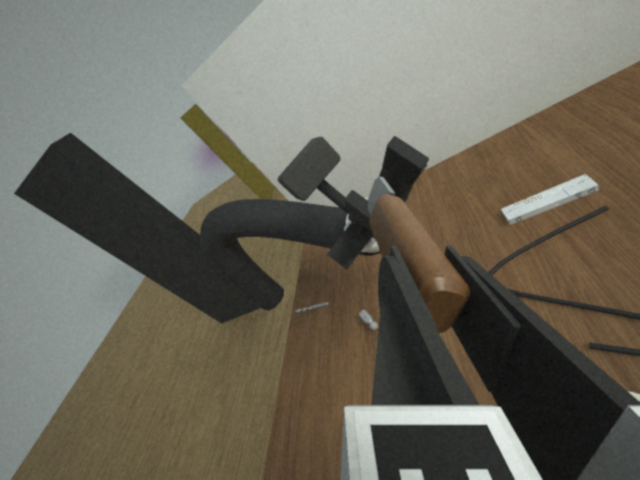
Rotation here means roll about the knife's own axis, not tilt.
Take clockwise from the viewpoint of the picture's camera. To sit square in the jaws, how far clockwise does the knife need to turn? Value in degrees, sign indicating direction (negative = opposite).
-14

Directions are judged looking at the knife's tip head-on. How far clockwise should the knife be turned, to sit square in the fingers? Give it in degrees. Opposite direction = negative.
14

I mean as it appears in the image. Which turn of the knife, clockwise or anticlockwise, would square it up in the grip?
anticlockwise

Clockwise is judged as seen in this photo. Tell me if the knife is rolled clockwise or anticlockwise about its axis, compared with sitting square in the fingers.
clockwise
